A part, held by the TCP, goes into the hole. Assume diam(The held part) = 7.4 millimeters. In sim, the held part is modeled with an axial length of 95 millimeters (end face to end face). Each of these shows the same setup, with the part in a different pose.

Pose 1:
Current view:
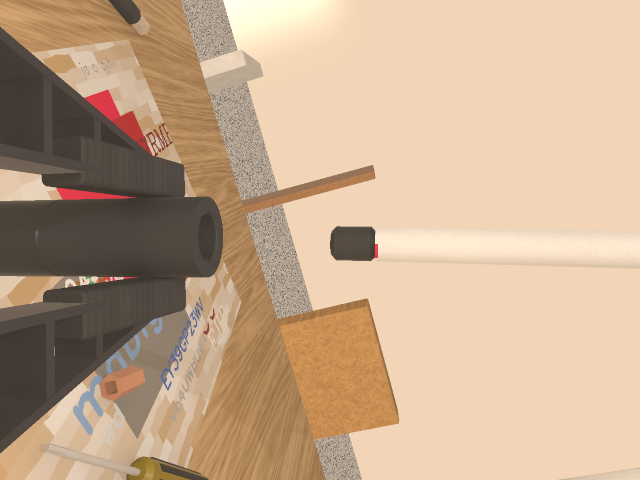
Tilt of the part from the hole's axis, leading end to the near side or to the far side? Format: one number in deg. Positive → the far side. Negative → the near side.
1.4
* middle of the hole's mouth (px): [208, 236]
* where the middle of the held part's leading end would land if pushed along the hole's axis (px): [202, 243]
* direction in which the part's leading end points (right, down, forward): [-0.98, -0.02, 0.18]

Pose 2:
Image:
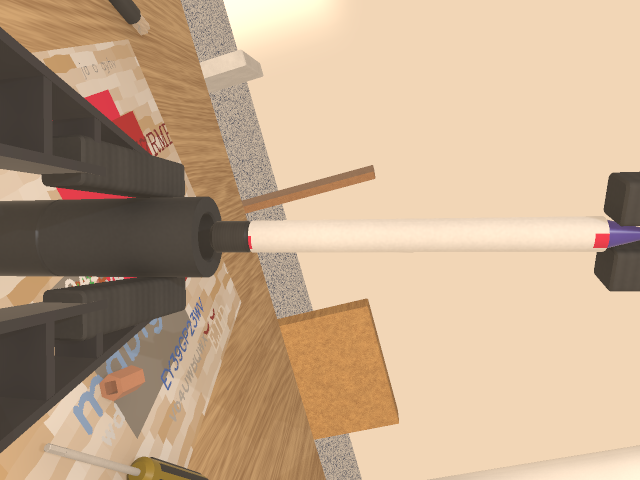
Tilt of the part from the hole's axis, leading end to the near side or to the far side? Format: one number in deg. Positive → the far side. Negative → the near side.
0.0
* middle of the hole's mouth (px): [208, 236]
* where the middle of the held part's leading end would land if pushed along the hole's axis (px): [208, 236]
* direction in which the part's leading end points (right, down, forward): [-0.99, 0.01, 0.16]

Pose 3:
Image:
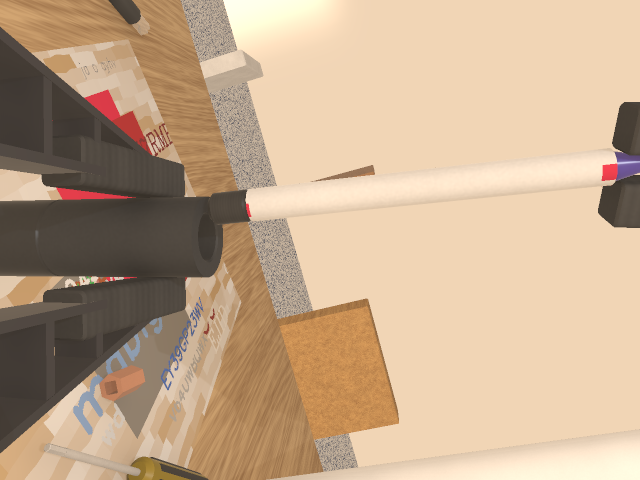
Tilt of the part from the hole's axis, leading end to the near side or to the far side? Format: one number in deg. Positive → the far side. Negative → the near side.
1.5
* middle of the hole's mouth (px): [208, 236]
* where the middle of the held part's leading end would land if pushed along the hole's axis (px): [205, 209]
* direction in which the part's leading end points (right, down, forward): [-0.98, 0.09, 0.19]

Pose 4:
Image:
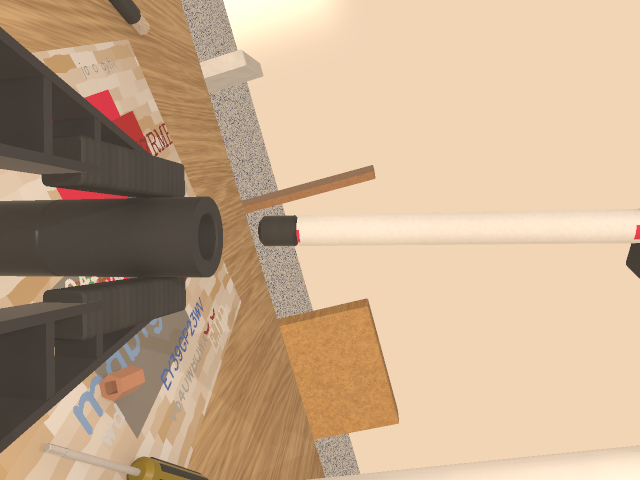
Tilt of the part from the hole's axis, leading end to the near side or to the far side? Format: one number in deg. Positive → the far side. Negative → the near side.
0.1
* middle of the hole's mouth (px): [208, 236]
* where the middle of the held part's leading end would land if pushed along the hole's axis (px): [217, 231]
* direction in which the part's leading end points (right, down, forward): [-0.99, 0.01, 0.16]

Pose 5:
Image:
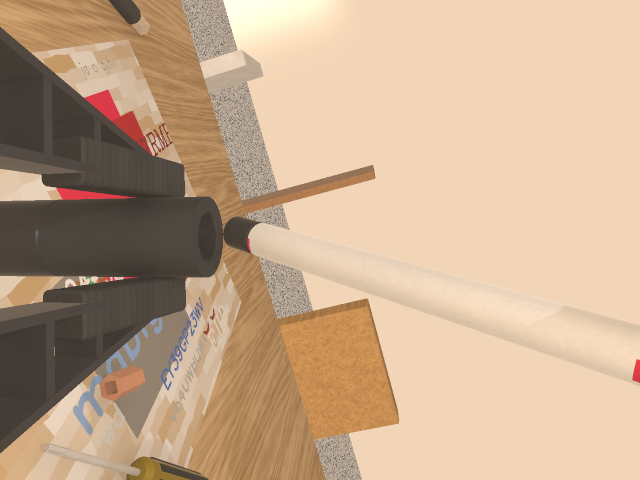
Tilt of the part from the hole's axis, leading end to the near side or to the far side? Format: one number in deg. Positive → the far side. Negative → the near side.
31.6
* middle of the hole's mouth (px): [208, 236]
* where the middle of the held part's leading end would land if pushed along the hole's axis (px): [209, 231]
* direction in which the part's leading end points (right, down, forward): [-0.75, -0.20, 0.64]

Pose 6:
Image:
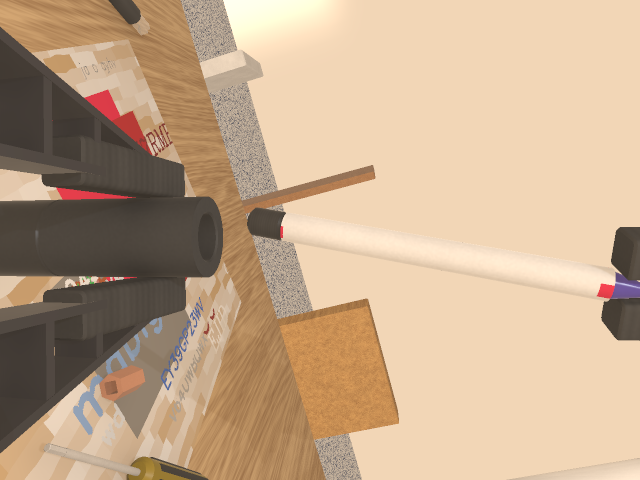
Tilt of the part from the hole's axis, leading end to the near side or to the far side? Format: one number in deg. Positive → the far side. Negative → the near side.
5.9
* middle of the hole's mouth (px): [208, 236]
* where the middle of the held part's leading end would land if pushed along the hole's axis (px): [228, 221]
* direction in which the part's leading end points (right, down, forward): [-0.95, -0.17, 0.25]

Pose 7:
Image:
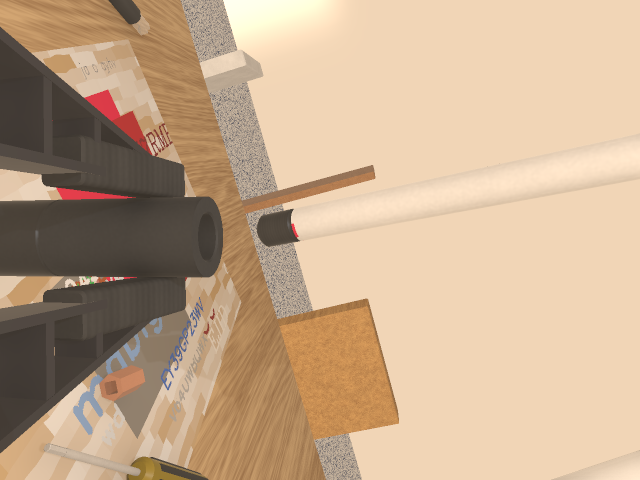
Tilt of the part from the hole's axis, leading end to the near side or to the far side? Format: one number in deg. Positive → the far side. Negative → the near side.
16.5
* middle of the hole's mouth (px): [208, 236]
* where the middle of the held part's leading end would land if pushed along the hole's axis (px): [206, 232]
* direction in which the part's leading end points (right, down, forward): [-0.89, 0.16, 0.43]

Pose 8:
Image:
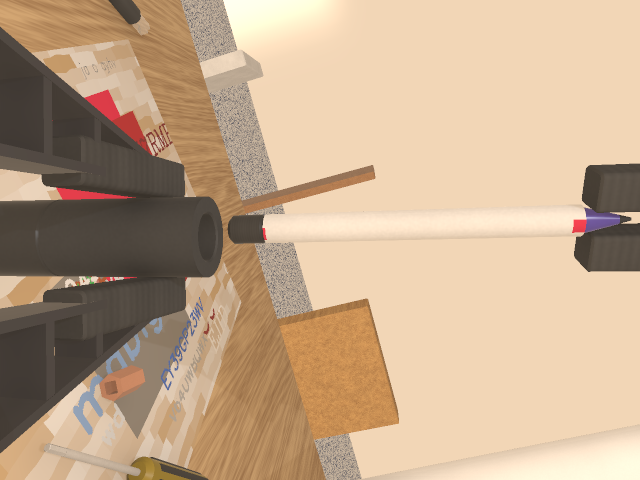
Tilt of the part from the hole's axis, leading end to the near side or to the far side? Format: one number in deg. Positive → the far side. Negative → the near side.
0.3
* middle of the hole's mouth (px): [208, 236]
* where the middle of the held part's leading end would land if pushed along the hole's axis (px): [226, 229]
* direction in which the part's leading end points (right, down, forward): [-0.99, 0.02, 0.16]
